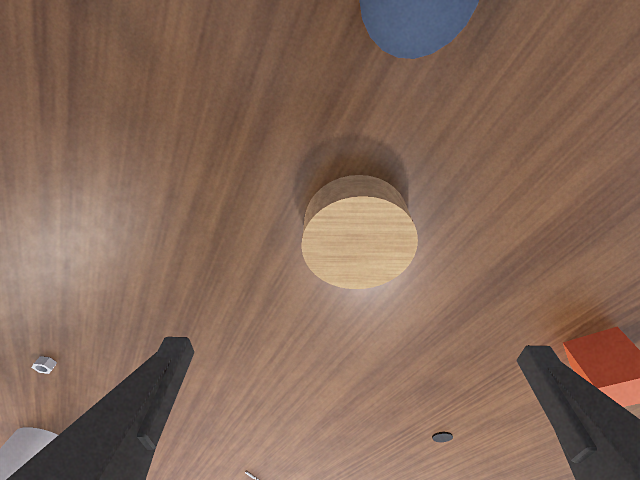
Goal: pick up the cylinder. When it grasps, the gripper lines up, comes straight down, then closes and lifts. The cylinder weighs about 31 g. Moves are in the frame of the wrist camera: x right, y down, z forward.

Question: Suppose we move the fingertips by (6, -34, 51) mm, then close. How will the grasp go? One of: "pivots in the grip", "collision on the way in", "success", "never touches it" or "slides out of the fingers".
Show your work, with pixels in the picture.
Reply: Open fingertips: (249, 239) and (463, 243)
Their height above the table: 18 mm
Way in: clear.
The fingers overlap it by 4 mm from their tips.
Width at the pads: 54 mm
Once gripped, the pads press on it head-on.
Weight: about 31 g
Center of mass: (357, 234), 1 mm horizontally from the middle of where it's gripped
The pads can hold that.
Answer: success

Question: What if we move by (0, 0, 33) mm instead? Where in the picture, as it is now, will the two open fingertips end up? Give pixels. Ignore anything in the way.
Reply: (224, 318) and (468, 323)

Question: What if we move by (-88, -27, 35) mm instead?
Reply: (24, 254) and (261, 259)

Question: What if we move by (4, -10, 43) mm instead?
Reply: (239, 291) and (466, 296)

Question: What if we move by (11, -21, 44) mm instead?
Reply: (255, 267) and (481, 271)

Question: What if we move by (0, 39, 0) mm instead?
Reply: (192, 465) and (519, 476)

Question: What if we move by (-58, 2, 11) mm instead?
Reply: (44, 341) and (335, 348)

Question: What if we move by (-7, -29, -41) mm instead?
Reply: (64, 266) and (626, 278)
